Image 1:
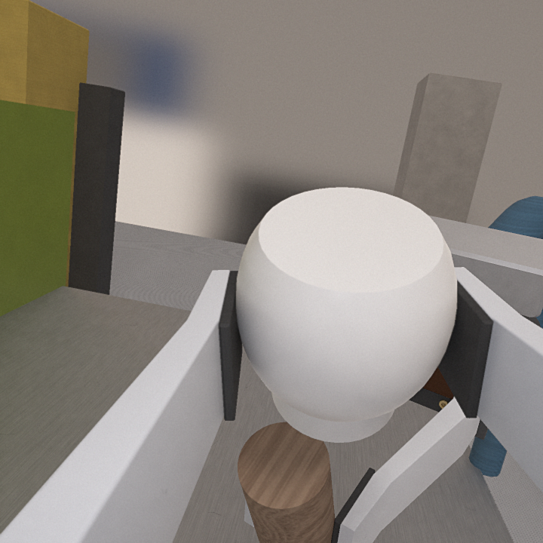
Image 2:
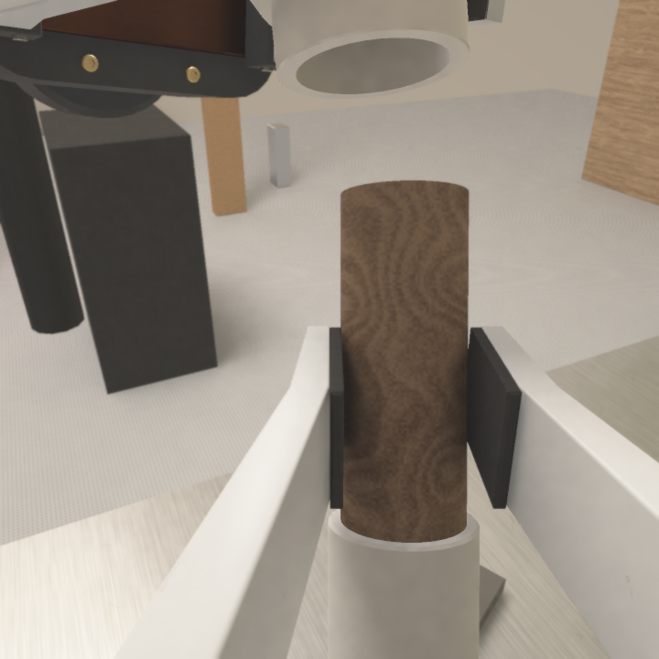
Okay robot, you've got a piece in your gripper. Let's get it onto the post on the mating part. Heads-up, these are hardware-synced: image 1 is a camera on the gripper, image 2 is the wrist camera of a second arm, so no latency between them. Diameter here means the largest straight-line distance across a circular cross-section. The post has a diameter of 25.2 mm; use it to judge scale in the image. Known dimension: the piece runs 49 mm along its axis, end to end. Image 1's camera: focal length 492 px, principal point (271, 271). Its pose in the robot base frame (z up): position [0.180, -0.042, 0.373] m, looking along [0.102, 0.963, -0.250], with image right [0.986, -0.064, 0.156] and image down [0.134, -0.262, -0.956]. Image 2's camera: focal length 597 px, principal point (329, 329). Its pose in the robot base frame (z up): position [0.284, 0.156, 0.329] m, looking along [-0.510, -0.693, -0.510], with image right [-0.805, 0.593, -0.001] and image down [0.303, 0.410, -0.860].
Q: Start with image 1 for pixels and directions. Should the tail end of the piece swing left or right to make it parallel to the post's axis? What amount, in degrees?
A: left, 6°

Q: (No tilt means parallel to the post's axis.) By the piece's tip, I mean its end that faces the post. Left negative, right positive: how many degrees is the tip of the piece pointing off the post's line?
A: -6°

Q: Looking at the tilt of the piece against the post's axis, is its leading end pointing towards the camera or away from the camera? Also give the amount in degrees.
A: 0°

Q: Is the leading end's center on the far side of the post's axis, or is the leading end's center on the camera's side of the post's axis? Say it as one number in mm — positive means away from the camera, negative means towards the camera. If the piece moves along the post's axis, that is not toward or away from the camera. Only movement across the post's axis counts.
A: 8.9

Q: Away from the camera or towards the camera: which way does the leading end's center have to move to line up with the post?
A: towards
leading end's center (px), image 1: (333, 387)
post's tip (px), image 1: (283, 462)
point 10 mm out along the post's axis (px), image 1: (279, 441)
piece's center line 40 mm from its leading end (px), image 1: (345, 267)
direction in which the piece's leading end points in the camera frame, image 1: [0.01, 0.78, 0.63]
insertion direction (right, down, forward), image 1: [0.12, 0.77, 0.62]
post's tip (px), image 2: (404, 194)
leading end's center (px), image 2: (372, 69)
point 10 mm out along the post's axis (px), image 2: (404, 143)
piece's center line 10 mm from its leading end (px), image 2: (367, 8)
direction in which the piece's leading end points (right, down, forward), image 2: [0.09, 0.99, 0.09]
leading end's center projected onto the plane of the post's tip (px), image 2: (372, 175)
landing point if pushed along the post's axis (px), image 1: (336, 426)
